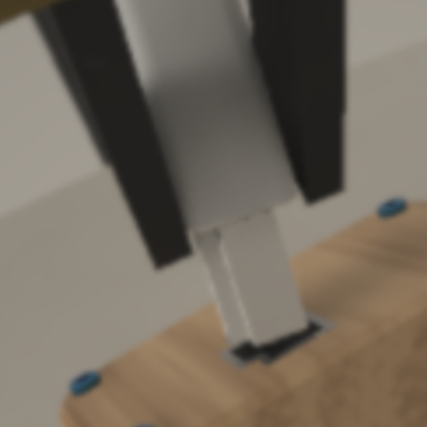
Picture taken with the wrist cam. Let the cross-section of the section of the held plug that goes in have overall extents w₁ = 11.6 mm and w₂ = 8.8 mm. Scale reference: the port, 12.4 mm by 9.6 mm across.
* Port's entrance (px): (278, 333)
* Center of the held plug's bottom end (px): (272, 326)
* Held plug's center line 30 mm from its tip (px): (198, 88)
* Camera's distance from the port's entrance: 12.6 cm

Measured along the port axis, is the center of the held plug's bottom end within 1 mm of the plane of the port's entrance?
Yes
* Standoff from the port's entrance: 0.8 mm
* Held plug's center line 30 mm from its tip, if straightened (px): (168, 101)
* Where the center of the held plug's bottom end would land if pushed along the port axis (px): (275, 331)

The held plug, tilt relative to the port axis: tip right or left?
Left

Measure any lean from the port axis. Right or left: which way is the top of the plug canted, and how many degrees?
Right, 7 degrees

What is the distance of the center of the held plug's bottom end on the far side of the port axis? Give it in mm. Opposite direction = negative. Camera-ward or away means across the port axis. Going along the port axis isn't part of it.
+0.8

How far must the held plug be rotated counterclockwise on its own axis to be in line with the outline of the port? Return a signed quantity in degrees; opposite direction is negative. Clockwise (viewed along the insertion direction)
+11

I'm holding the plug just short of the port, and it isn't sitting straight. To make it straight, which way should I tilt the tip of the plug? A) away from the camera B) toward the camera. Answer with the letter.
A

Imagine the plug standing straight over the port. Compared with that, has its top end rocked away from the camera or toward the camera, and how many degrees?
Away from the camera, 3 degrees.
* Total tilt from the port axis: 8°
